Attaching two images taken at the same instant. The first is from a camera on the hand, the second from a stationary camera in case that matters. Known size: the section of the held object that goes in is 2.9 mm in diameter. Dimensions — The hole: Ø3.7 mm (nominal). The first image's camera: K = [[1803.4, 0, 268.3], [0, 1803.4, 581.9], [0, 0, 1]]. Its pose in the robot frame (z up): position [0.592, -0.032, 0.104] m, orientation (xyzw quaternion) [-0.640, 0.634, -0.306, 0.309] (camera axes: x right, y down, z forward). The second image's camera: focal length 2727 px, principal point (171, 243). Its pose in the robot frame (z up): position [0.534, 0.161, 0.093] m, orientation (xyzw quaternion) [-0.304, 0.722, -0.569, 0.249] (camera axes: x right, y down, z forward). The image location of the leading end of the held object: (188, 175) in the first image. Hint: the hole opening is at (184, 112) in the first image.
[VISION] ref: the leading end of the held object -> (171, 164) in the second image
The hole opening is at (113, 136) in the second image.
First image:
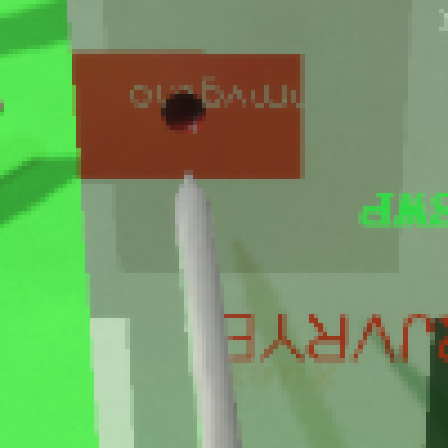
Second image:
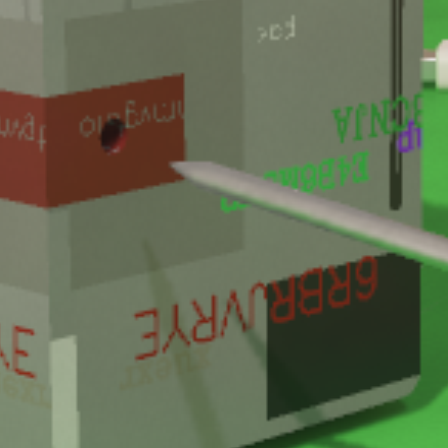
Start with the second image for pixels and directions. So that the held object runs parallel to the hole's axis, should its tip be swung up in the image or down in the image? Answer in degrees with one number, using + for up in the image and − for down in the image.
-6

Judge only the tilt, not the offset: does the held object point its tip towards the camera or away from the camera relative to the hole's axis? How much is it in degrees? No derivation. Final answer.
towards, 8°

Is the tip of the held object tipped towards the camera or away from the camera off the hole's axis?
towards

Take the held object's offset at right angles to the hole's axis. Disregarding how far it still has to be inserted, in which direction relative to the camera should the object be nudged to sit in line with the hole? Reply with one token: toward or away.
toward

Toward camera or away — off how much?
1.2 mm away from the camera.

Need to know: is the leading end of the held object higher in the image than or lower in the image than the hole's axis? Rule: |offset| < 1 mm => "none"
lower
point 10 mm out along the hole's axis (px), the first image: (178, 164)
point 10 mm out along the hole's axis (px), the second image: (181, 149)
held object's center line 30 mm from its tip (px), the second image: (414, 243)
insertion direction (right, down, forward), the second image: [-0.69, -0.16, 0.71]
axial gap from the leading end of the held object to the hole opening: 7.7 mm
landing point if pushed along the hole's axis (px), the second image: (118, 154)
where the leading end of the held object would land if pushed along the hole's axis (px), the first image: (192, 134)

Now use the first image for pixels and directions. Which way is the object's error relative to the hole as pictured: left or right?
Right
